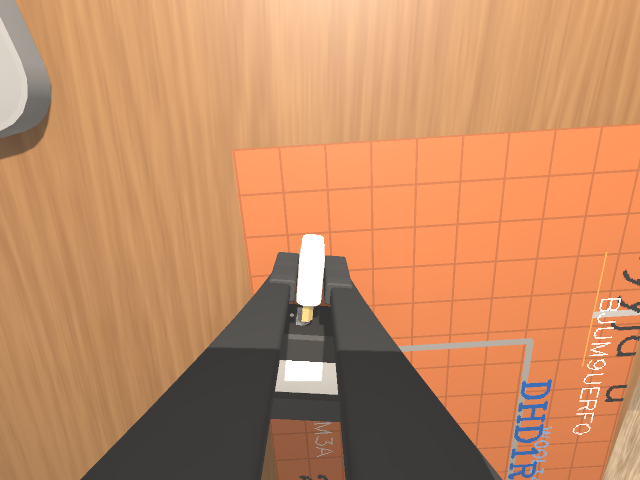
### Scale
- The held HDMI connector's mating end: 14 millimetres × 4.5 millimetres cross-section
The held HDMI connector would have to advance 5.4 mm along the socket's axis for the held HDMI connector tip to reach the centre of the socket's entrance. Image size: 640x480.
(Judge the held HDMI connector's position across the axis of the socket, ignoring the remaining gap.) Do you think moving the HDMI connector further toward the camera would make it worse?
Yes

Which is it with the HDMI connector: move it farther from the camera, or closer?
Move it farther from the camera, 6.9 mm.
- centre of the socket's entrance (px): (303, 316)
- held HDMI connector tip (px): (307, 313)
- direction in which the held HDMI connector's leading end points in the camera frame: [-0.08, 0.95, 0.30]
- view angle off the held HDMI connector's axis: 60 degrees
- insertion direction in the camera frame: [-0.08, 0.95, 0.30]
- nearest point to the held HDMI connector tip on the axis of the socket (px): (304, 305)
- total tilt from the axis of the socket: 0 degrees
